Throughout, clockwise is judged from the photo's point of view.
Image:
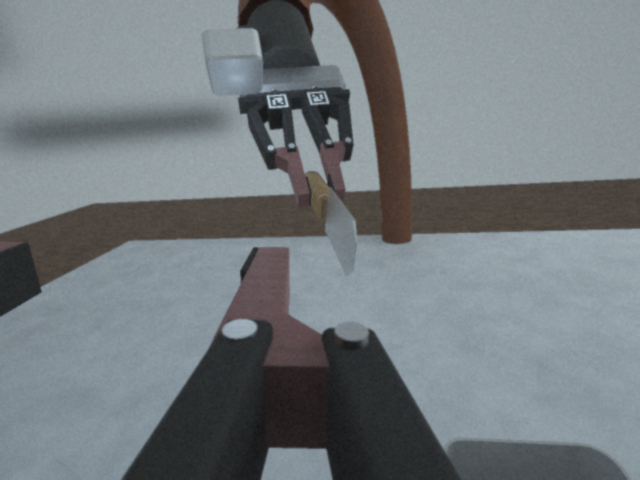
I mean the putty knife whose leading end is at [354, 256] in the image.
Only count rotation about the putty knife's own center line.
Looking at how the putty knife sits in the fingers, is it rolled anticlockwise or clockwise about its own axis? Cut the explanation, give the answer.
Clockwise
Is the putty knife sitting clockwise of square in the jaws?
Yes
